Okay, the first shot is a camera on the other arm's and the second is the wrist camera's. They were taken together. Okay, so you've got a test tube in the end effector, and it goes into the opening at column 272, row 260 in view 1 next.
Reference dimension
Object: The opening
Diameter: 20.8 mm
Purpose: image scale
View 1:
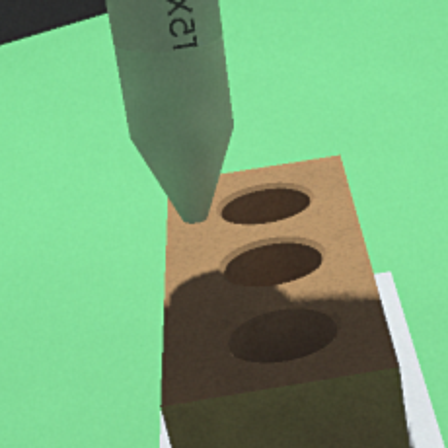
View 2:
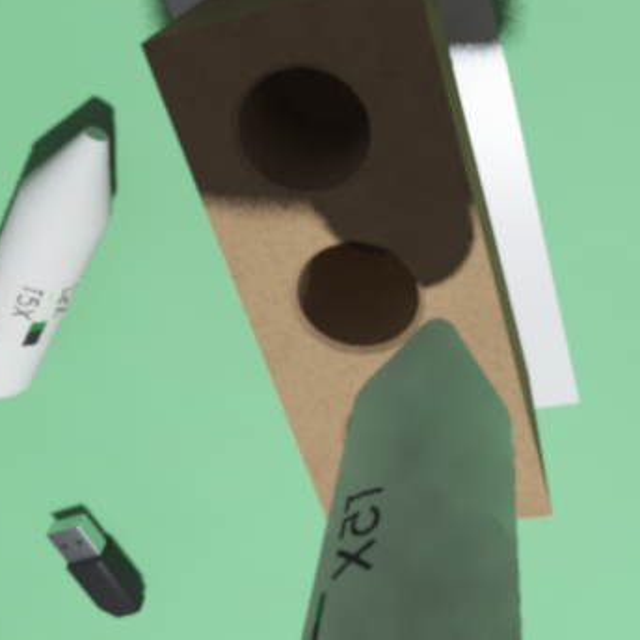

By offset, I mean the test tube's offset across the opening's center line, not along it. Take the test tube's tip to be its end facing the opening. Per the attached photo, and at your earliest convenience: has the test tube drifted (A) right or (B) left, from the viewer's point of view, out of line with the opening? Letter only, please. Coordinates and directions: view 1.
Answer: B

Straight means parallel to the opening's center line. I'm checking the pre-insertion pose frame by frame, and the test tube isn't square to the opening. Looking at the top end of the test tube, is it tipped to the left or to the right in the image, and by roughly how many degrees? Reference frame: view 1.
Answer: To the right, about 3.8°
